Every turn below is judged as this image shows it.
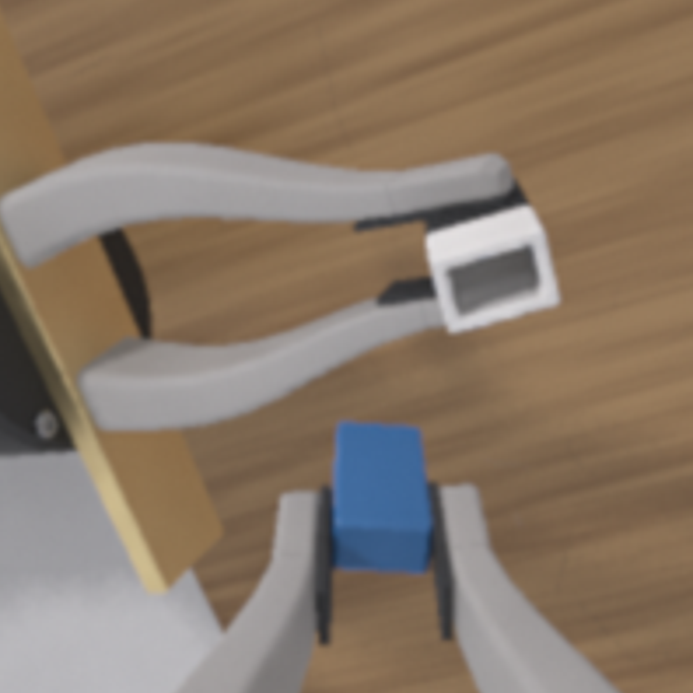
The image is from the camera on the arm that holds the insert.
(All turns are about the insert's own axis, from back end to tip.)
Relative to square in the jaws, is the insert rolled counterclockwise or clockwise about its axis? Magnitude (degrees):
clockwise, 7°
